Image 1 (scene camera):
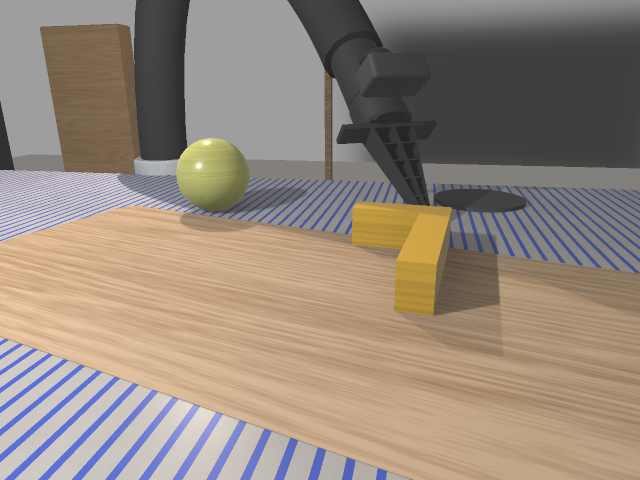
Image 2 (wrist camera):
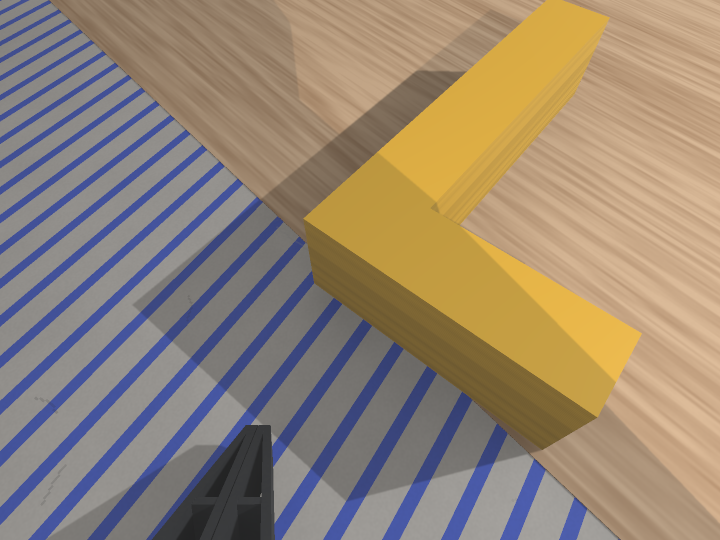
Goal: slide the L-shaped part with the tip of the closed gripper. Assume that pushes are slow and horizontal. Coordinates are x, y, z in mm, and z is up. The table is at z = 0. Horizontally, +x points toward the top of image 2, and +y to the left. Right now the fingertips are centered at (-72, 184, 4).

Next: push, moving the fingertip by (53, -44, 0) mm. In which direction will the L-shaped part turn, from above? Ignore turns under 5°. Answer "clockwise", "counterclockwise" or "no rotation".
no rotation

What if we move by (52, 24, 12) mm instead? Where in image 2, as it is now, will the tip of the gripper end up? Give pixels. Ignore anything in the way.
(186, 238)
